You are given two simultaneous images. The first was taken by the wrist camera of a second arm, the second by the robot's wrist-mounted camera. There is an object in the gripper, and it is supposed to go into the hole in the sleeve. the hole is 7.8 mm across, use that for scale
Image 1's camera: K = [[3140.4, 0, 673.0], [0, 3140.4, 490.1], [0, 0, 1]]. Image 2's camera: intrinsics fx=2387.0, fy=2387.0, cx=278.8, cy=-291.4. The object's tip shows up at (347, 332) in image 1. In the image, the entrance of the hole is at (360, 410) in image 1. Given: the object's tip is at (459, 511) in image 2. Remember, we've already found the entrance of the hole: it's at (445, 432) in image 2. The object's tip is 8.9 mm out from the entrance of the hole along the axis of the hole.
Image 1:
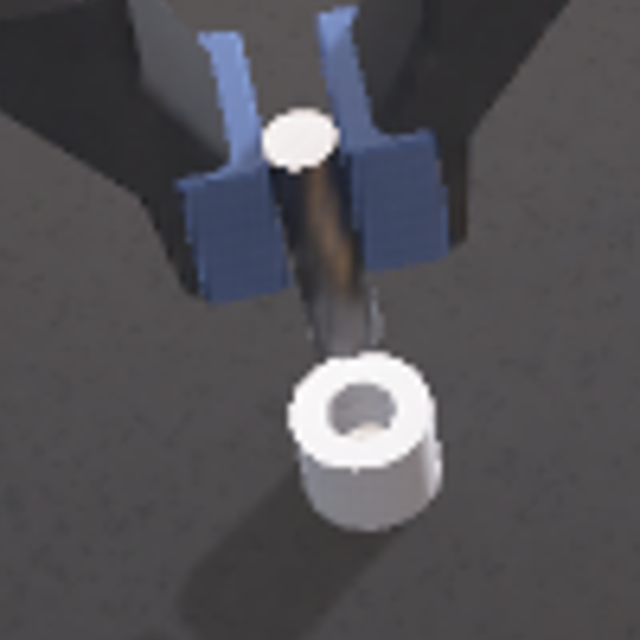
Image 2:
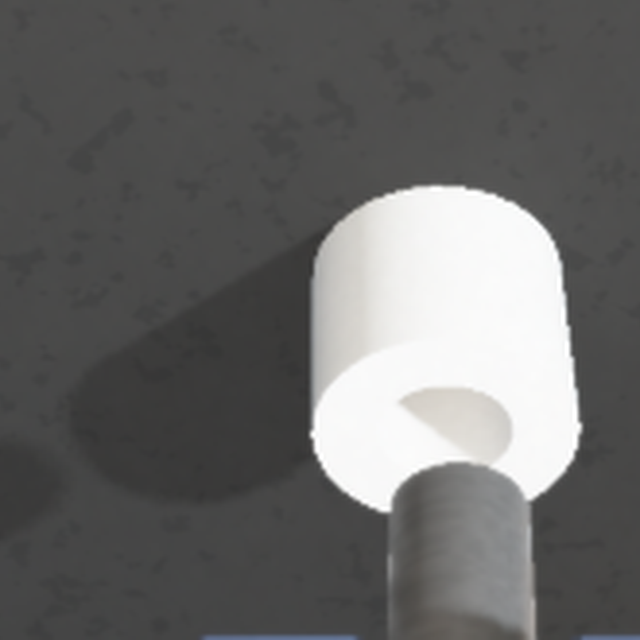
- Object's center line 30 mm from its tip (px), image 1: (300, 145)
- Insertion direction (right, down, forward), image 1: [0.03, 0.56, 0.83]
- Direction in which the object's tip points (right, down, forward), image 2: [0.05, -0.50, 0.87]
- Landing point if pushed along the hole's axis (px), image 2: (451, 383)
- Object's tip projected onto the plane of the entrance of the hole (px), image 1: (356, 381)

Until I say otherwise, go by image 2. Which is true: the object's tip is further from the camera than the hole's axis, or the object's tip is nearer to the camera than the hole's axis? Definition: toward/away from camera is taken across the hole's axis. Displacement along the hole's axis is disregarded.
Nearer

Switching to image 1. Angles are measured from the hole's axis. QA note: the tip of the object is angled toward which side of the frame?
Right

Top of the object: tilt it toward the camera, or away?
Toward

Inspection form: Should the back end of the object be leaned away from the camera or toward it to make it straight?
The back end should be leaned 2° toward the camera.
